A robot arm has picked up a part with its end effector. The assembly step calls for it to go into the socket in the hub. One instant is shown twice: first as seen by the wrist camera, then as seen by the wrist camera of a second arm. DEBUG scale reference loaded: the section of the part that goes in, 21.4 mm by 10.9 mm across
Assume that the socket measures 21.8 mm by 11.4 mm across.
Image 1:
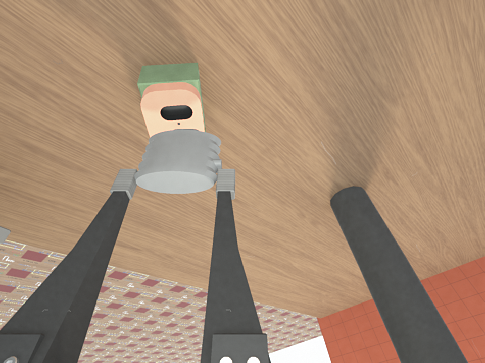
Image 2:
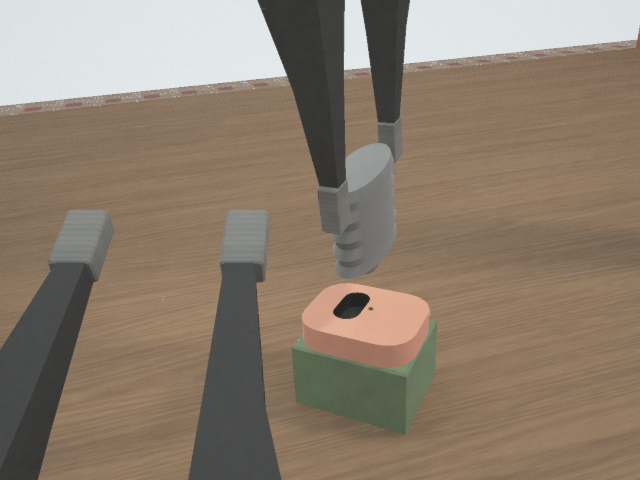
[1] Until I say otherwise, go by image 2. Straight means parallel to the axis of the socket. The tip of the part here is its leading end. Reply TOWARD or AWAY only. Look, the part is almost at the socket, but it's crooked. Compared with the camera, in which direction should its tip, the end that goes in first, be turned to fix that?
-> TOWARD

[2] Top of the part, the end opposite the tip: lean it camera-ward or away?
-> Away

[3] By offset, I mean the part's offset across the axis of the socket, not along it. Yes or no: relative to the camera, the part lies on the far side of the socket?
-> Yes

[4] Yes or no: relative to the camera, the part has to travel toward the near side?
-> Yes

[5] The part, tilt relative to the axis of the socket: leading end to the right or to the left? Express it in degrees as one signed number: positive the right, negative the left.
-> 3.2

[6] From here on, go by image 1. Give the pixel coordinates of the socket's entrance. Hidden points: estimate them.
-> (176, 113)

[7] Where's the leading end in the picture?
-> (186, 135)

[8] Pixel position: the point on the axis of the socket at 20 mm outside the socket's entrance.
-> (175, 130)

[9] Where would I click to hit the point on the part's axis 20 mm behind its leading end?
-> (181, 155)

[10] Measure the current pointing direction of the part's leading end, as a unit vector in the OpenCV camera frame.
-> [0.00, -0.73, 0.69]

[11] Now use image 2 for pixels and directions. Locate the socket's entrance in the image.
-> (351, 305)

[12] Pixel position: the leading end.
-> (368, 260)

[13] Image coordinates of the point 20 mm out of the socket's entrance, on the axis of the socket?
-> (350, 262)

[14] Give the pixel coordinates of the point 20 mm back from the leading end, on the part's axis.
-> (364, 218)

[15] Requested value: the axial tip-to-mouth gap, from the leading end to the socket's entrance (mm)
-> 19.1

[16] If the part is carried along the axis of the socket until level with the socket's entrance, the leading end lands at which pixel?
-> (368, 300)

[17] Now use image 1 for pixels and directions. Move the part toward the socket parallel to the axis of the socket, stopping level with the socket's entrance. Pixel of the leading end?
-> (186, 118)

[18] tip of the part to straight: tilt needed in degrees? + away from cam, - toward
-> +1.6°

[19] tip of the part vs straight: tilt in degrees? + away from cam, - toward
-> -1.6°
